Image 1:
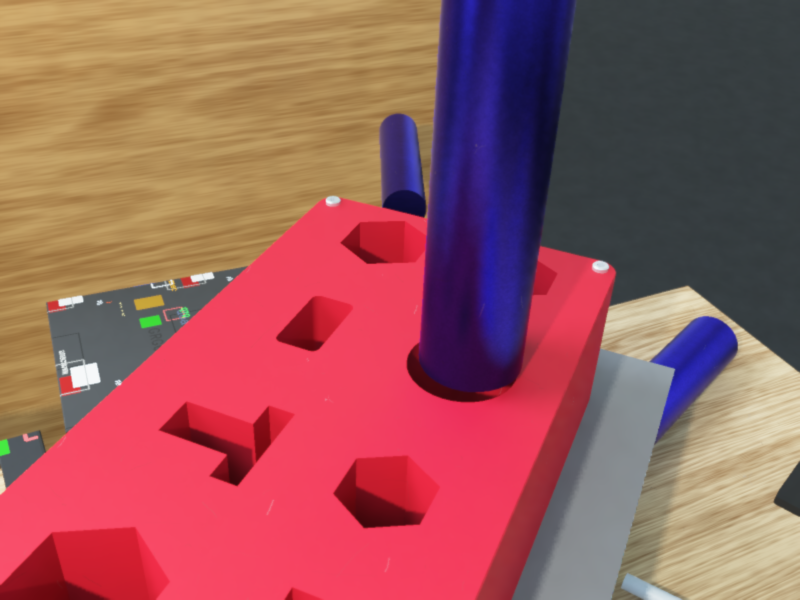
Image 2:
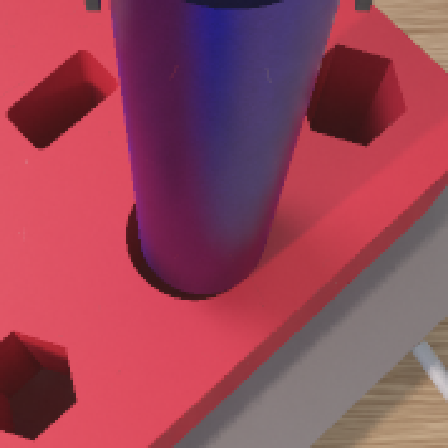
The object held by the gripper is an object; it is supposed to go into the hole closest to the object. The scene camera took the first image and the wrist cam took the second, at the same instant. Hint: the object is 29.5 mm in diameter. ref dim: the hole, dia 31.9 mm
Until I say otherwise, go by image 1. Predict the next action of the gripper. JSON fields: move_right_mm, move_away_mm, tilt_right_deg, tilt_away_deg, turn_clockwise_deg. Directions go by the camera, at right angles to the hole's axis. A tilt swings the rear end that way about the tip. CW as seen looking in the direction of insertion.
{"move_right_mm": -2.2, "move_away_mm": -0.8, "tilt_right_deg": 0, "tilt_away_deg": 0, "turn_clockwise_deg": 0}
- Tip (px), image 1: (470, 358)
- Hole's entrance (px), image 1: (462, 365)
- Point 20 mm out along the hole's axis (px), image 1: (467, 308)
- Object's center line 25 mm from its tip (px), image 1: (478, 285)
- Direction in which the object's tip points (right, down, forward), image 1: [-0.04, 0.82, 0.57]
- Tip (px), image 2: (203, 233)
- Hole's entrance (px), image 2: (193, 234)
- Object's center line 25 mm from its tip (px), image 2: (206, 197)
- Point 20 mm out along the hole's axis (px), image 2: (194, 206)
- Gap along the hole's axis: 2.2 mm
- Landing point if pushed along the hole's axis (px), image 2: (202, 236)
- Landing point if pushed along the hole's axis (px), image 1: (469, 364)
